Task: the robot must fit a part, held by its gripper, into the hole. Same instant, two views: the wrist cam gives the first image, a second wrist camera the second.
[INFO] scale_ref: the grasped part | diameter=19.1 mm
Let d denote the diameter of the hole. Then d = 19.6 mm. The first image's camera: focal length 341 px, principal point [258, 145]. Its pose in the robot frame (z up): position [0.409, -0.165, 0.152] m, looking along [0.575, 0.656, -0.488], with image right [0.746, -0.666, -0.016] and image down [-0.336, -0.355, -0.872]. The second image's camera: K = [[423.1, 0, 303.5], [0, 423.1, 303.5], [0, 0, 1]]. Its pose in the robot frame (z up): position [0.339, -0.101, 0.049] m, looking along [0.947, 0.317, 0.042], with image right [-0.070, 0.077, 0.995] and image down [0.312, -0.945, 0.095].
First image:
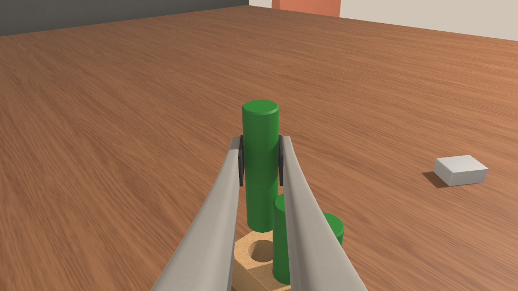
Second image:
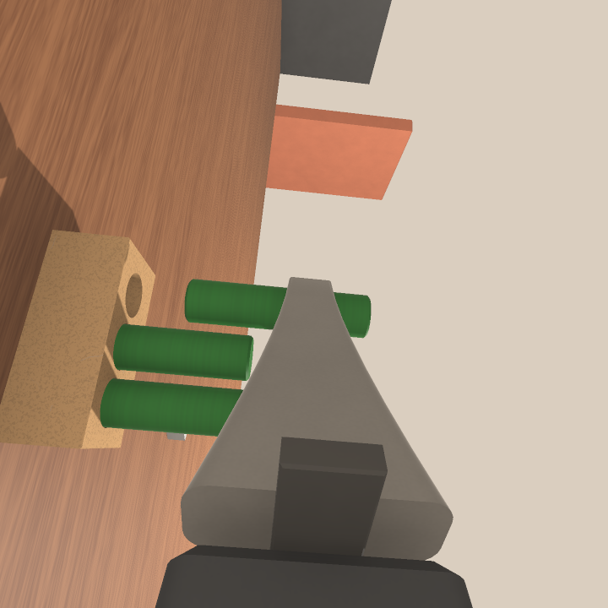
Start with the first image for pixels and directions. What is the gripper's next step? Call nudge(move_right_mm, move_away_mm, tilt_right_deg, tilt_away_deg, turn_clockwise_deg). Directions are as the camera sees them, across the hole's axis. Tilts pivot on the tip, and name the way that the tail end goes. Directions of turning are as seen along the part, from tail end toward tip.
nudge(0.1, 0.0, 0, 0, 0)
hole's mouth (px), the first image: [263, 250]
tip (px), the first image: [262, 222]
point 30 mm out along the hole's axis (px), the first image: [262, 215]
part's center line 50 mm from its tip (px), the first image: [261, 153]
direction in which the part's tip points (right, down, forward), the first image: [0.02, 0.87, 0.49]
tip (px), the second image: [189, 300]
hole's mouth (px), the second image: [134, 295]
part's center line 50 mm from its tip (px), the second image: [303, 310]
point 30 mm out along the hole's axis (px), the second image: [203, 302]
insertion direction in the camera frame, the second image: [-0.99, -0.10, -0.04]
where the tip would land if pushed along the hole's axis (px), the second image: [134, 295]
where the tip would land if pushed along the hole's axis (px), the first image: [262, 250]
